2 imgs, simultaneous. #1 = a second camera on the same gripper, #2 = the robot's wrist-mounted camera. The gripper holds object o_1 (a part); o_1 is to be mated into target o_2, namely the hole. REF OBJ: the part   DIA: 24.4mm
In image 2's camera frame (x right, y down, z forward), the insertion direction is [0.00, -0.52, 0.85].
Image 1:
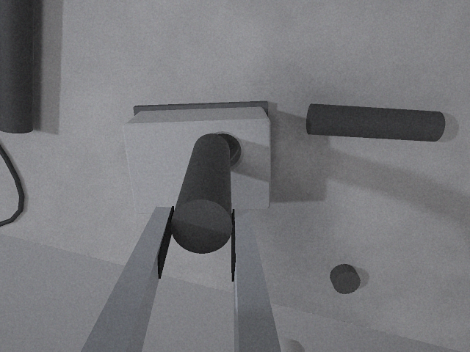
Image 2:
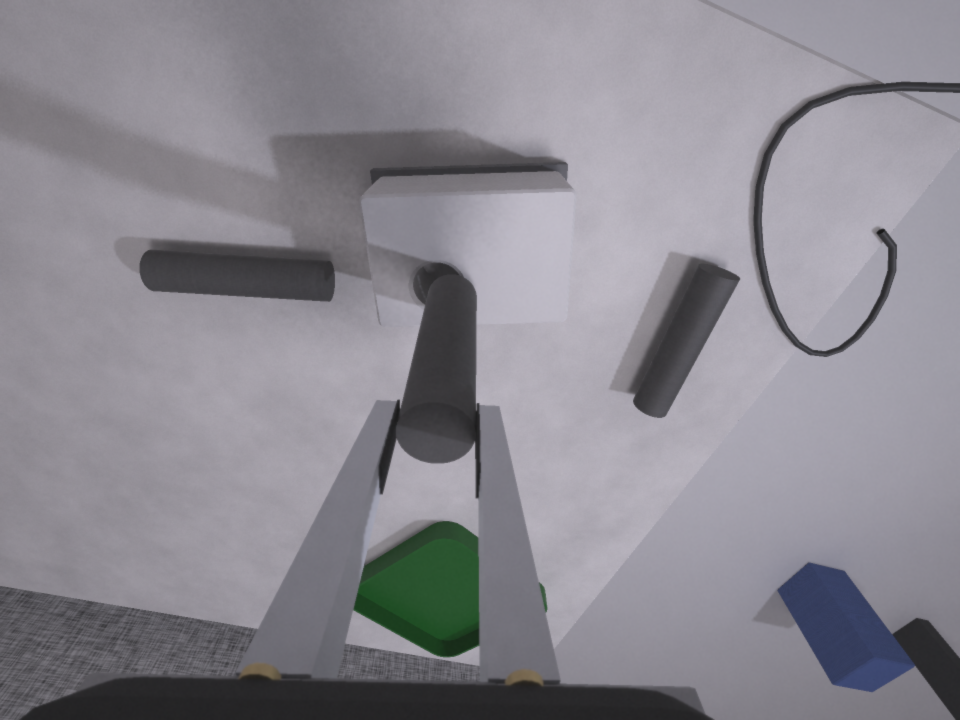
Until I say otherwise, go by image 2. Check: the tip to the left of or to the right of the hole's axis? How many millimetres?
right, 8.0 mm

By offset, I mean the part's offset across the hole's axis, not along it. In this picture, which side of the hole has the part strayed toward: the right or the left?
It has strayed toward the right.
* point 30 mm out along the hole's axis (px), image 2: (432, 313)
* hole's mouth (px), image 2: (437, 287)
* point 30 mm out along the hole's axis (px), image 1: (222, 166)
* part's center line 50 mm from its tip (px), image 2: (446, 347)
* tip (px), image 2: (452, 297)
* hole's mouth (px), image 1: (223, 152)
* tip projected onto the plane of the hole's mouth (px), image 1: (211, 148)
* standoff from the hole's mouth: 6.3 mm
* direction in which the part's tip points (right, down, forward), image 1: [-0.02, -0.36, 0.93]
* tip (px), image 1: (211, 151)
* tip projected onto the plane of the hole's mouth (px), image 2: (452, 292)

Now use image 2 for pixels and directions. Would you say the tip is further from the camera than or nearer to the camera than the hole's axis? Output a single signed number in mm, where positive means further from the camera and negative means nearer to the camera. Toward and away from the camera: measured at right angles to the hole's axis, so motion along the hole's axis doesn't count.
1.1

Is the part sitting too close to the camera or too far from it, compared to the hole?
Too far
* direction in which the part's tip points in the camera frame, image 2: [0.00, -0.52, 0.85]
